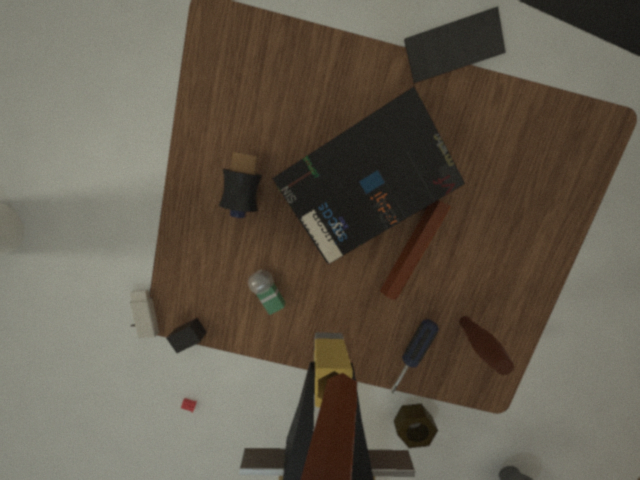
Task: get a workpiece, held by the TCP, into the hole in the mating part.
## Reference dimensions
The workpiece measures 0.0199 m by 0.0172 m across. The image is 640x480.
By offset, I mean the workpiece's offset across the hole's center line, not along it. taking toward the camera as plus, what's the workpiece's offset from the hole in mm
+5.1 mm
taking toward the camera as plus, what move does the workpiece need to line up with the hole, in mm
-5.1 mm
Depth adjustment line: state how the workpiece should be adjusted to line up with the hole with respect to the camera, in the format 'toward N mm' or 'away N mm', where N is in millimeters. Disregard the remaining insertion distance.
away 5.1 mm
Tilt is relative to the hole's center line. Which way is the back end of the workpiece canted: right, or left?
It's canted left.
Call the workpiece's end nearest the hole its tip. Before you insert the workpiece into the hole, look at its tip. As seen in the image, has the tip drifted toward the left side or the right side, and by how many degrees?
The right side, 10 degrees
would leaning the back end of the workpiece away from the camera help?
yes
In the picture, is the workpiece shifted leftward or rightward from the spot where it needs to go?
It's shifted rightward.
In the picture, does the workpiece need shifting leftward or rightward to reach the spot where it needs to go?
It needs shifting leftward.
